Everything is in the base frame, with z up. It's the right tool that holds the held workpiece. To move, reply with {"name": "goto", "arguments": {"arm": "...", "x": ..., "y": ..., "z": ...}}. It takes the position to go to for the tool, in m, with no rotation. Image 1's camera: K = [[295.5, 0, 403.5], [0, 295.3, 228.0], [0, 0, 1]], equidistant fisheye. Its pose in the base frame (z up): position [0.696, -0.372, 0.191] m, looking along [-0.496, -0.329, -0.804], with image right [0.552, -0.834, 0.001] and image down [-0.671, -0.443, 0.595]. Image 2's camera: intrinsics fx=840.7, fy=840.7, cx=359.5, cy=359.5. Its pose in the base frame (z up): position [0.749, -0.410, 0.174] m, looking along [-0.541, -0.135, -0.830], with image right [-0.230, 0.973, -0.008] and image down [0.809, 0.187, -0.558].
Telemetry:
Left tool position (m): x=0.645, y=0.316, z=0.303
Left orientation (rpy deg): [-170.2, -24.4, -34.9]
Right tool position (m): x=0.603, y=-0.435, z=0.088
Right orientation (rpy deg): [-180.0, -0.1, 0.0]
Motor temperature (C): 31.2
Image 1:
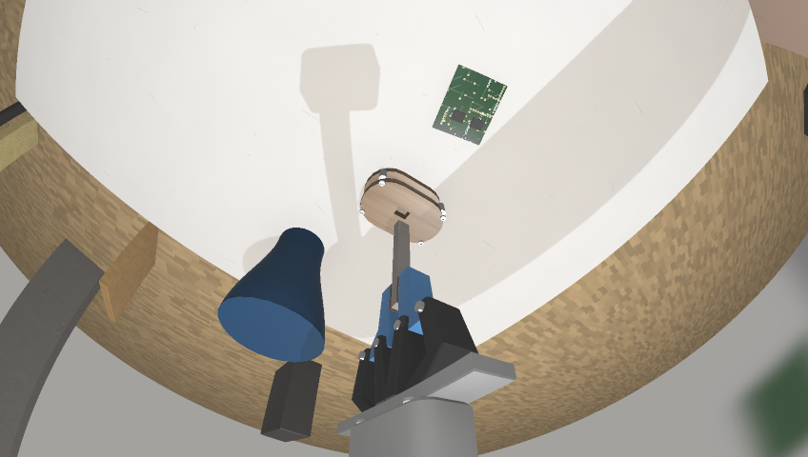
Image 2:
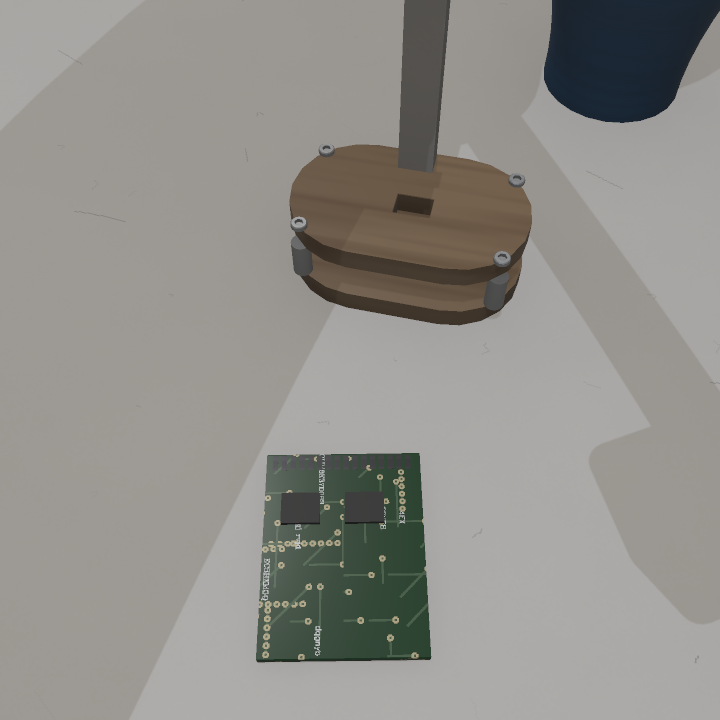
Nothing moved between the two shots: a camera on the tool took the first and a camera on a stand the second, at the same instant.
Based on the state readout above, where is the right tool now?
x=0.603, y=-0.435, z=0.088
